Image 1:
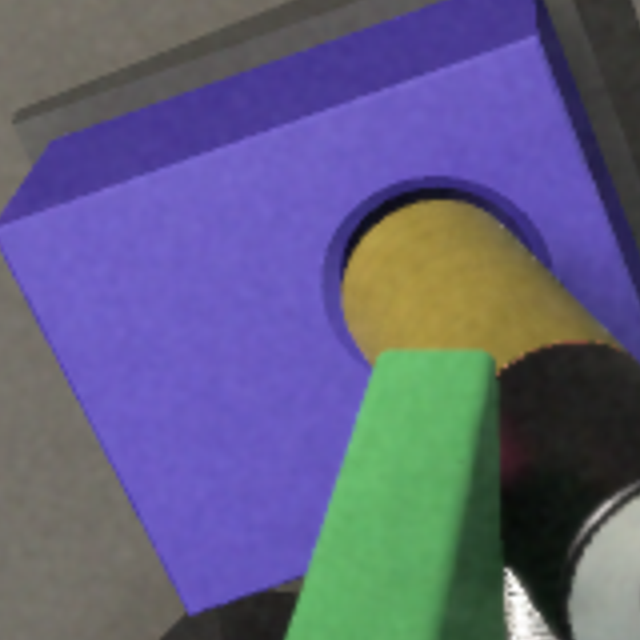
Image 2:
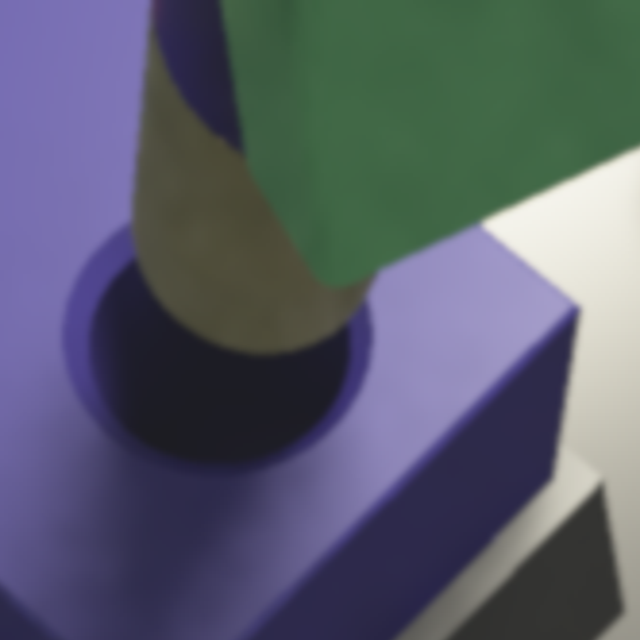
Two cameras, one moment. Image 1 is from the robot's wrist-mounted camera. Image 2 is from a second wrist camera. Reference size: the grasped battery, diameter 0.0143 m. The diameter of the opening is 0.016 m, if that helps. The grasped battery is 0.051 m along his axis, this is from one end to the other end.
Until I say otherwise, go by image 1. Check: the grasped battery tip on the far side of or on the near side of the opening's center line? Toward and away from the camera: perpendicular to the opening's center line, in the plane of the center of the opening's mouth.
Near side
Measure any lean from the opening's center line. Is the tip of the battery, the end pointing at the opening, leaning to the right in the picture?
No
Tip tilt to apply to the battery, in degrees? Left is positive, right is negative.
-17.0°
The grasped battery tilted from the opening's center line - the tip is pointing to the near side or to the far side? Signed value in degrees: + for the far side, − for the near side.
2.4
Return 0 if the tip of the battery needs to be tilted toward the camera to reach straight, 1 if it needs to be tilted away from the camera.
0
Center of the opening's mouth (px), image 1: (438, 286)
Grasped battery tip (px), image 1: (433, 288)
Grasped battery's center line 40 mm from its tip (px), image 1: (617, 511)
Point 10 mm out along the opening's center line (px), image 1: (435, 333)
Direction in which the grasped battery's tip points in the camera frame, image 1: [-0.40, -0.33, 0.86]
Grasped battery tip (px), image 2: (258, 227)
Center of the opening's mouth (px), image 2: (218, 333)
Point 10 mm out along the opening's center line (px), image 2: (204, 242)
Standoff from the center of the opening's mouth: 9.0 mm
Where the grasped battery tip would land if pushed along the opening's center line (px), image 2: (267, 310)
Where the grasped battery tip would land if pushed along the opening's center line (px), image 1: (436, 247)
